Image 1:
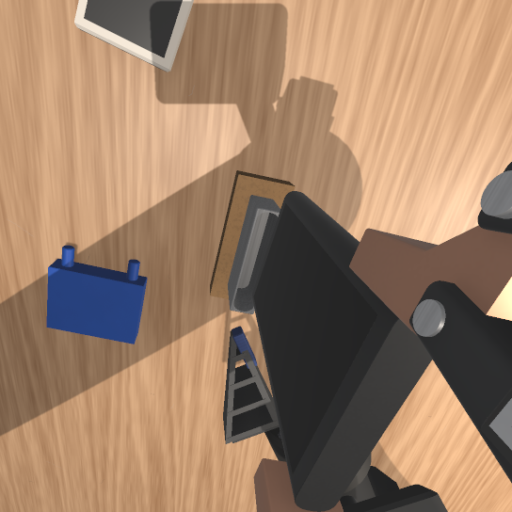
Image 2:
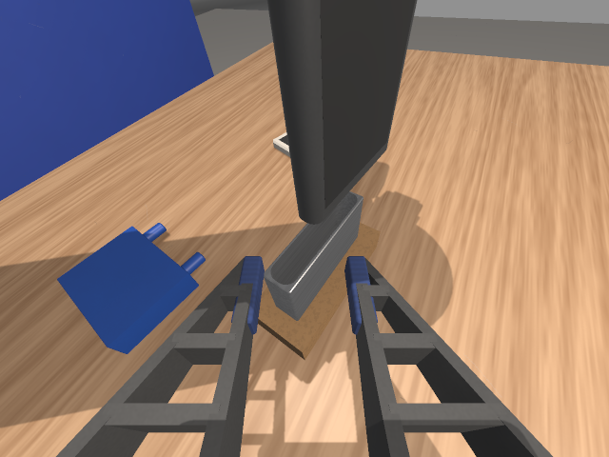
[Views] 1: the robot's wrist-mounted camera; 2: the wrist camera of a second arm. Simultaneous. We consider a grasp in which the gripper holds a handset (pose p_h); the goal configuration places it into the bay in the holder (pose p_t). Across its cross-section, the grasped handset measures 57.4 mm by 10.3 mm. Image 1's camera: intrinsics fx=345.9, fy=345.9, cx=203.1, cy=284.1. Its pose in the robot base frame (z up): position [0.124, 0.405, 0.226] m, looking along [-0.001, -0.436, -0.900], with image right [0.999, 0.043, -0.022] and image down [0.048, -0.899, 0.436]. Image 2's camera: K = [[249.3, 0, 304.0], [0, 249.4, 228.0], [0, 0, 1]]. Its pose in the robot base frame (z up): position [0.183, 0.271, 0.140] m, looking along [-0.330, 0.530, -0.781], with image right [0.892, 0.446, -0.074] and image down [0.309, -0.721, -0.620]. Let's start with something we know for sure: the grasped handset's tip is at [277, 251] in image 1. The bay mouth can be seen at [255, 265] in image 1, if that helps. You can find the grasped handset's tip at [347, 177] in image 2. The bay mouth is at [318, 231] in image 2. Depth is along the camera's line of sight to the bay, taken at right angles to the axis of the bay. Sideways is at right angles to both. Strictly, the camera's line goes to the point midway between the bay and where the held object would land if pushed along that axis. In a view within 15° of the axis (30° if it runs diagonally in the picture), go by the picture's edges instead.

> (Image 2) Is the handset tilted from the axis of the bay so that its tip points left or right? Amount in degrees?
0.3° right
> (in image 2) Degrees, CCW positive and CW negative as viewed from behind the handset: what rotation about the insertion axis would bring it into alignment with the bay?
1.9°
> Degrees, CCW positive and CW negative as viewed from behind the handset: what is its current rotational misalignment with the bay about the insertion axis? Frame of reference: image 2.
-1.9°
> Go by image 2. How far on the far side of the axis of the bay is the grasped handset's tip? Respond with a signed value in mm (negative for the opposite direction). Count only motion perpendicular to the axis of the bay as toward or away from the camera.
12.4
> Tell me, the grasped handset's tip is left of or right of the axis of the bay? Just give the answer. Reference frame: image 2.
Right
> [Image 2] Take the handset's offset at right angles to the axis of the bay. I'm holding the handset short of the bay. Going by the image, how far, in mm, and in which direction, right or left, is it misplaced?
12.0 mm, right
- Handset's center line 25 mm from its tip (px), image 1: [287, 273]
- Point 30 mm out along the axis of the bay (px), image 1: [262, 289]
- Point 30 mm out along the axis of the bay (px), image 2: [315, 180]
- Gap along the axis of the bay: 20.8 mm
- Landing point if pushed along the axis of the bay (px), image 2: [344, 211]
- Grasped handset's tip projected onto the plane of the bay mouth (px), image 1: [270, 237]
